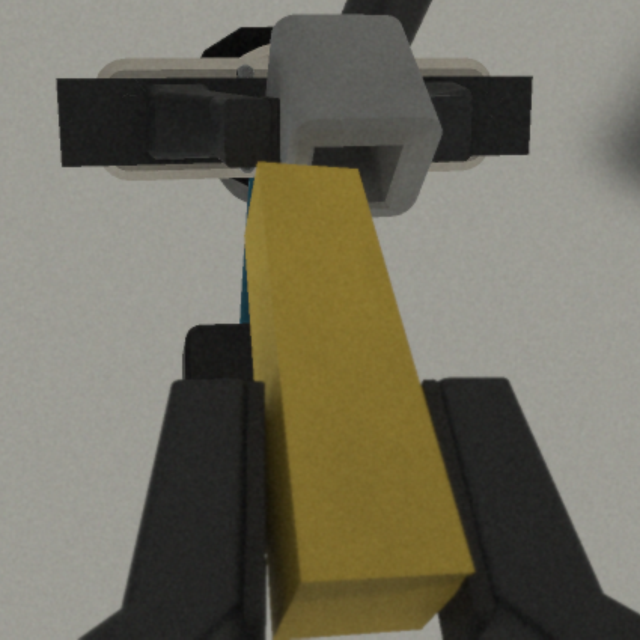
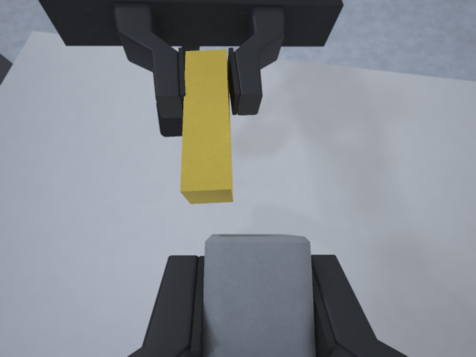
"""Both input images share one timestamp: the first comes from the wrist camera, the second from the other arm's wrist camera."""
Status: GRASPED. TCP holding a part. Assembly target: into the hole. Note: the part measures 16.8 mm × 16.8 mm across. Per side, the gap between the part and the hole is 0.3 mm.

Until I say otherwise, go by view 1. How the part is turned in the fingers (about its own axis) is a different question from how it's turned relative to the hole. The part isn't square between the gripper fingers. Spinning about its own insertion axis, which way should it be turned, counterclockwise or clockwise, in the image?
counterclockwise
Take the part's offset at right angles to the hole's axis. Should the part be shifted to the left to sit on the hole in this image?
No
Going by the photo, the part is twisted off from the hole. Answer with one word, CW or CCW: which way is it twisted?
CW
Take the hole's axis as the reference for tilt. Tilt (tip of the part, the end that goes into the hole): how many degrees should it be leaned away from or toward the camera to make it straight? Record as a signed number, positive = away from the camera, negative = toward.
-9°
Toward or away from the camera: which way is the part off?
Toward the camera
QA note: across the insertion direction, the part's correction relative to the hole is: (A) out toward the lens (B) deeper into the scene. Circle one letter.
B
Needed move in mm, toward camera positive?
-12.9 mm
